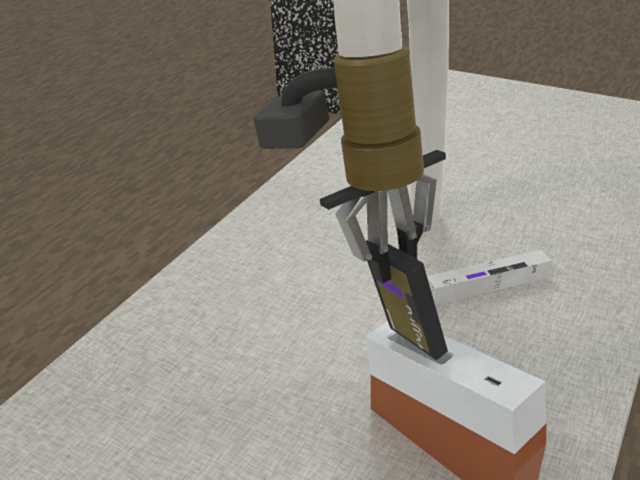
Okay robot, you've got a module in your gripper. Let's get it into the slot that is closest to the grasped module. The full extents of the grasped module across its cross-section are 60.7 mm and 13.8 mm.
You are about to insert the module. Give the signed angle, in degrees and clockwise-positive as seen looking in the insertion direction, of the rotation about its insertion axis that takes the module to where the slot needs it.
-8°

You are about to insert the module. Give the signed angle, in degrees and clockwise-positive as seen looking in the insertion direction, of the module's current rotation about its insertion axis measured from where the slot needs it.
+8°

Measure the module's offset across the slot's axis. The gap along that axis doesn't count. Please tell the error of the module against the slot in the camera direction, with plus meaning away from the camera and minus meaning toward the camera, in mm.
-3 mm

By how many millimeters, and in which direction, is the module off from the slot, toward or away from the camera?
3 mm toward the camera

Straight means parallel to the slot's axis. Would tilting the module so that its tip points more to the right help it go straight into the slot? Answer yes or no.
no

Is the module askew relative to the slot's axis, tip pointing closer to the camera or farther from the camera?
Farther

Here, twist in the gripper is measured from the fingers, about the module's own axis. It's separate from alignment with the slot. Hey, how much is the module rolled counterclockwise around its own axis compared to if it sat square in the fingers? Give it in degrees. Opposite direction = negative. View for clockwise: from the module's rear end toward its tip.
0

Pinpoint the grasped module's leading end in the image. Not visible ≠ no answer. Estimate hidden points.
(418, 339)

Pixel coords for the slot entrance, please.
(419, 345)

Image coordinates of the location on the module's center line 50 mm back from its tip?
(404, 296)

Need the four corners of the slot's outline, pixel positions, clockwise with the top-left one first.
(387, 337), (398, 329), (453, 355), (441, 364)

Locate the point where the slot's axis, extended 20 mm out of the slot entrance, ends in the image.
(417, 326)

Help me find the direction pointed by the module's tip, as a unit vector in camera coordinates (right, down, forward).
[0.30, 0.77, 0.57]

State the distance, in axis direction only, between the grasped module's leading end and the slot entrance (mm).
8 mm

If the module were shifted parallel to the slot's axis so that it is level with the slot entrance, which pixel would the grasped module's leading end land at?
(419, 347)

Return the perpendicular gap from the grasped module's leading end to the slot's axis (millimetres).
3 mm
